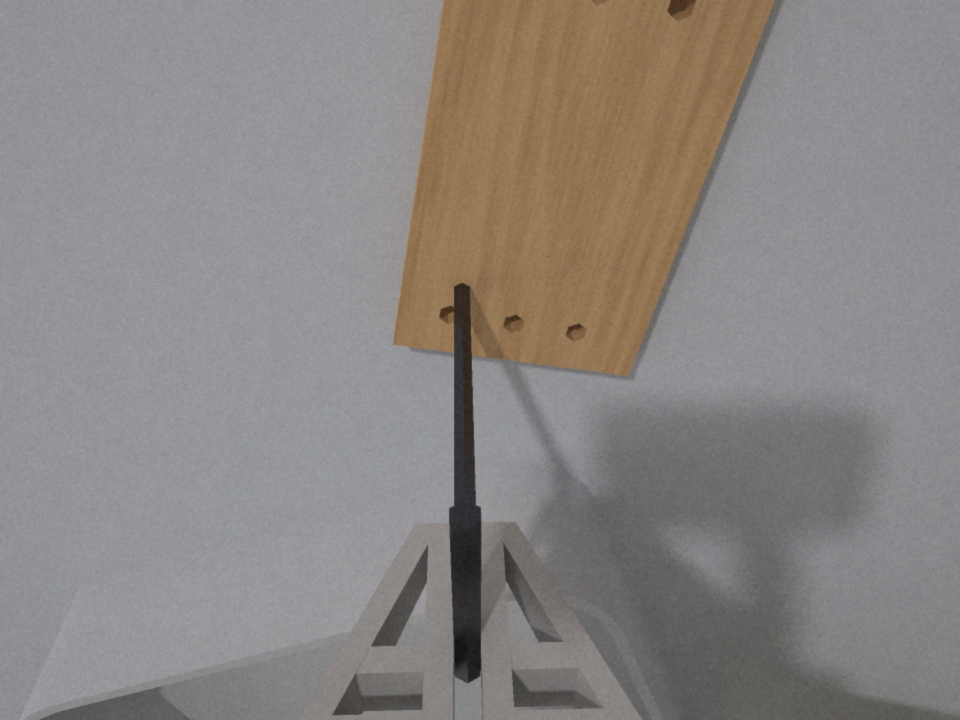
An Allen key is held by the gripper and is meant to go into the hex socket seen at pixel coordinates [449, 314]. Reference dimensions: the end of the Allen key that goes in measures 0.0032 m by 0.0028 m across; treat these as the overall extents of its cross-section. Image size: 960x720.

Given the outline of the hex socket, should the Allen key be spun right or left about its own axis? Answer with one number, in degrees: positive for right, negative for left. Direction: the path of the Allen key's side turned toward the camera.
+11
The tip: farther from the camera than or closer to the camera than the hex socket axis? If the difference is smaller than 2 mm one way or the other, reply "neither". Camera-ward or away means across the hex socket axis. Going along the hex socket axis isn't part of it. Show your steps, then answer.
Tip at (461, 289), hex socket at (449, 314)
Gap along the axis ≈ 0.2 mm
Pushed straight in, it lands at (461, 288)
Its miss has a component of 25.8 px closer to the camera
Scale that way ≈ 4.68 px/mm
Offset = 25.8 / 4.68 = 5.5 mm
So: closer
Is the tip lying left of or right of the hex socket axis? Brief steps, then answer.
Tip at (461, 289), hex socket at (449, 314)
Gap along the axis ≈ 0.2 mm
Pushed straight in, it lands at (461, 288)
Its miss has a component of 12.3 px right
Scale that way ≈ 5.6 px/mm
Offset = 12.3 / 5.6 = 2.2 mm
So: right
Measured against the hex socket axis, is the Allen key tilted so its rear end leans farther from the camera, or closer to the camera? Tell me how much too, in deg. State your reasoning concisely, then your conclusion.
If it were straight, the Allen key would be seen about 32° from end-on
It's seen about 35° from end-on
Its rear end leans 35 - 32 = 3° farther from the camera, so its tip points closer to the camera
So: 3° farther
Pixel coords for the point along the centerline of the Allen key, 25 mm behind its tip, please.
(463, 383)
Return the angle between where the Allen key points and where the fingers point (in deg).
2
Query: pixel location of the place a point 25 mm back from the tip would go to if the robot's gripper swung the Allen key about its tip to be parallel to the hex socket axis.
(463, 378)
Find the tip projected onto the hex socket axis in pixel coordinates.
(449, 315)
